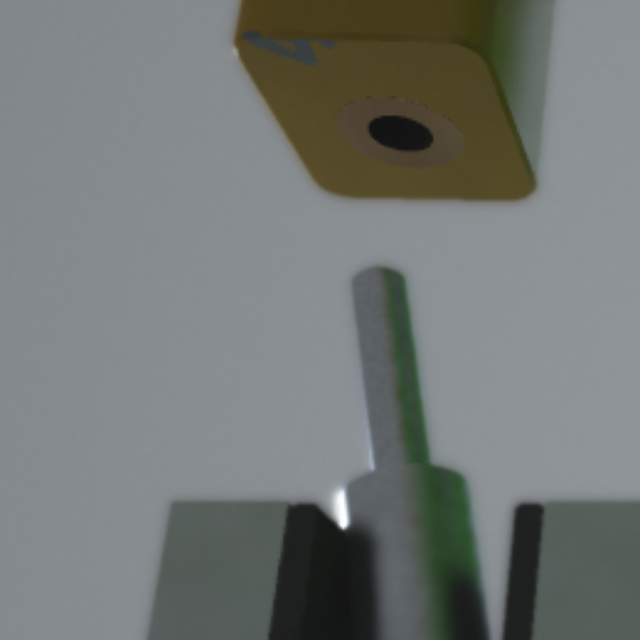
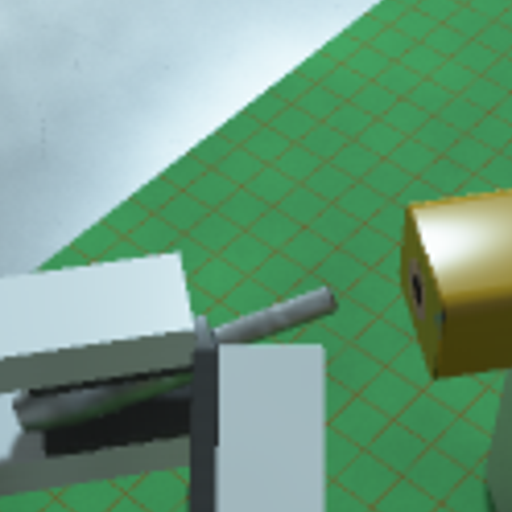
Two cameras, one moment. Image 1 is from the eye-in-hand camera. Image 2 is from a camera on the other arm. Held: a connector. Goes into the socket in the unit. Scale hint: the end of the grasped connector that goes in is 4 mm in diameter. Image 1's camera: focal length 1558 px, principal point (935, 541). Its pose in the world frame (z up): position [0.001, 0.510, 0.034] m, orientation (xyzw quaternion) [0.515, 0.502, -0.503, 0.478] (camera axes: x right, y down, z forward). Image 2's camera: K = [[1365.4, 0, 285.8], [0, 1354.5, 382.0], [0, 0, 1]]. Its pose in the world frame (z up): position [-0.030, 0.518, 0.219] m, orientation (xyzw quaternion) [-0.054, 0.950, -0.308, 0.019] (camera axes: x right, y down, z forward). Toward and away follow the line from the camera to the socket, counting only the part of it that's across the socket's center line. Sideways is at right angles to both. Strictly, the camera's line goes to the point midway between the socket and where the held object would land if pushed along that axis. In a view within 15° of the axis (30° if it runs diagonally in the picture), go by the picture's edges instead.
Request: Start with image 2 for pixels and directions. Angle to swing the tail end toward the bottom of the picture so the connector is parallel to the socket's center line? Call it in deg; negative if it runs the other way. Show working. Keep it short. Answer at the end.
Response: Leading end at (334, 298)
30 mm back along its center line: (135, 372)
If it were straight, that would be at (121, 330)
The difference has a component of 44.2 px toward the bottom of the picture
At about 7.12 px/mm, that's 44.2 / 7.12 = 6.2 mm
Its tail end leans asin(6.2 / 30) = 12° that way, so its leading end points toward the top of the picture
So: -12

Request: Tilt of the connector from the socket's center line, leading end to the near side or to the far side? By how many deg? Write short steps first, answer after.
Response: If it were straight, the connector would be seen about 81° from end-on
It's seen about 90° from end-on
Its tail end leans 90 - 81 = 9° to the far side, so its leading end points to the near side
So: near side, 9 deg

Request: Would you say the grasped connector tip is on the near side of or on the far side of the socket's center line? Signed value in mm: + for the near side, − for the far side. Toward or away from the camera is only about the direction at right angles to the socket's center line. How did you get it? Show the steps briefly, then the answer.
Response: Image 2: leading end at (334, 298), socket at (417, 289)
Image 1: leading end at (377, 276), socket at (400, 133)
Let g be the gap along the axis, d the offset away from image 2's camera, and s the offset downward in image 2
s ≈ -0.5 mm
In image 2 it looks 11.6 mm out along the axis: 0.98 g + 0.21 d = 11.6
In image 1 it looks -0.3 mm across the axis (right is positive): 0.95 d + 0.32 s = -0.3
Solving: g = 11.9 mm, d = -0.1 mm
So: 0.1
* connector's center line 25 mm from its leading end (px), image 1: (417, 586)
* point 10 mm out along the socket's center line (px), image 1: (385, 250)
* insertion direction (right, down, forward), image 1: [0.00, -0.94, 0.34]
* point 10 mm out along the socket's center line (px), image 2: (348, 299)
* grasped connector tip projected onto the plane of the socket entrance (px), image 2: (417, 285)
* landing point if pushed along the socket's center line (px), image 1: (396, 136)

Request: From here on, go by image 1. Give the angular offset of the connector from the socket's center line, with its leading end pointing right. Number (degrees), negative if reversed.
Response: -12

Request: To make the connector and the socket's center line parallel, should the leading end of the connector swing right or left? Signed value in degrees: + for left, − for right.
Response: -12

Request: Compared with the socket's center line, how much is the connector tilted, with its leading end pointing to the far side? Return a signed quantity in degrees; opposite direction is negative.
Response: 9

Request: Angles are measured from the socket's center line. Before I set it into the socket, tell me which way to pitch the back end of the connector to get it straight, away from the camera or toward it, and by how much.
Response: Away from the camera by 9°
